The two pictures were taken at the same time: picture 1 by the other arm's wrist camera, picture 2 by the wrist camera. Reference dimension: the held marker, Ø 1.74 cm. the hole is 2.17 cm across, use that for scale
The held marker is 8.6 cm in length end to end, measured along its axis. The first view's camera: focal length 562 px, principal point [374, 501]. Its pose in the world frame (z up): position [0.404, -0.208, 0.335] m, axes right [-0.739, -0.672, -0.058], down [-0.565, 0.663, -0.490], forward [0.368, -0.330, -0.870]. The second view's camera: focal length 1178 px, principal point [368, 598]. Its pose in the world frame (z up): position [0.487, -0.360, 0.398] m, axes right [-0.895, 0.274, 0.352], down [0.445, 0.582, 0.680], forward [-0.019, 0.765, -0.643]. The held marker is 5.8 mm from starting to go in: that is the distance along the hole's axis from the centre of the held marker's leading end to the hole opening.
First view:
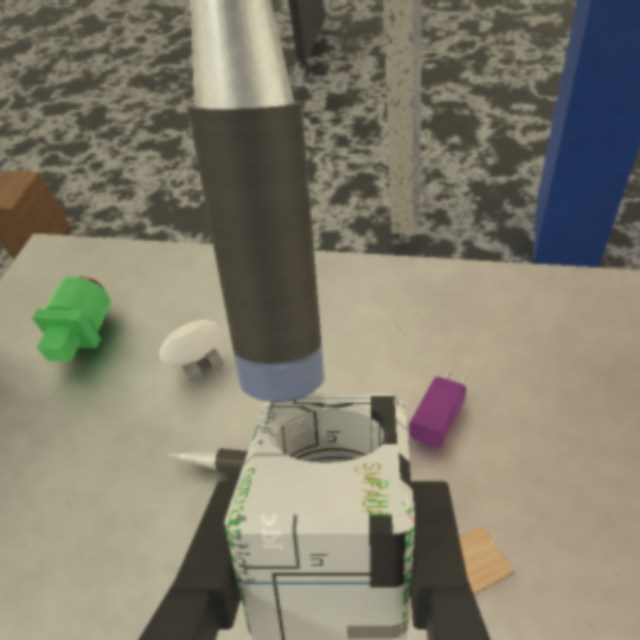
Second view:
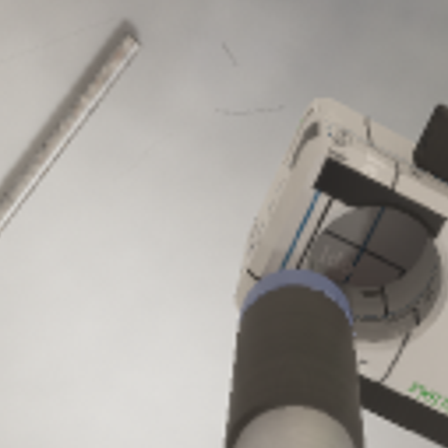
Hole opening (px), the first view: [329, 429]
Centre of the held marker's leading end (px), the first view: [282, 383]
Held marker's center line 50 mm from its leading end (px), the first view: [241, 80]
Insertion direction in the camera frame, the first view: [0.00, 0.79, 0.61]
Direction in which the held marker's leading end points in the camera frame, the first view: [0.02, 0.78, 0.63]
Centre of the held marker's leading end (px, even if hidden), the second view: [295, 321]
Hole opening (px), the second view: [374, 278]
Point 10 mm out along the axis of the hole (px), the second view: [376, 299]
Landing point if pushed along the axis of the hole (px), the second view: [296, 309]
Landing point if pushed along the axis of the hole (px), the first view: [285, 409]
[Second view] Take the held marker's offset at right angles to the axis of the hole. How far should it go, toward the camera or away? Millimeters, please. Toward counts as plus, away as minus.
+4.7 mm
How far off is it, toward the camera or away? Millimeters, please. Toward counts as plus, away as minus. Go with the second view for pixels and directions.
-4.7 mm
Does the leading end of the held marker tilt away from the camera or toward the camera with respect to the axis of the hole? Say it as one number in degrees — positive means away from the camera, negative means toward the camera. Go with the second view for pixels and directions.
-2
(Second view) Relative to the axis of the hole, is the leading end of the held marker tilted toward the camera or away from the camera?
Toward
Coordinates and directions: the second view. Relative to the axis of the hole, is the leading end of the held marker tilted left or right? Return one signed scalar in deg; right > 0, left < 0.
-1
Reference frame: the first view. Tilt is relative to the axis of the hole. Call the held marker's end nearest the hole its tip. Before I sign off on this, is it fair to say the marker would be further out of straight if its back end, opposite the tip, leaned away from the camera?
No
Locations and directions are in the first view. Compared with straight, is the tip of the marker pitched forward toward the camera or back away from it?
The tip is pitched back away from the camera.
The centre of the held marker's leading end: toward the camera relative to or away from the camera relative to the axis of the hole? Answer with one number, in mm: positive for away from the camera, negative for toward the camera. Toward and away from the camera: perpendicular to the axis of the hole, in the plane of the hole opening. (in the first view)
10.0
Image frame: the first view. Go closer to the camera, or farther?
Closer.
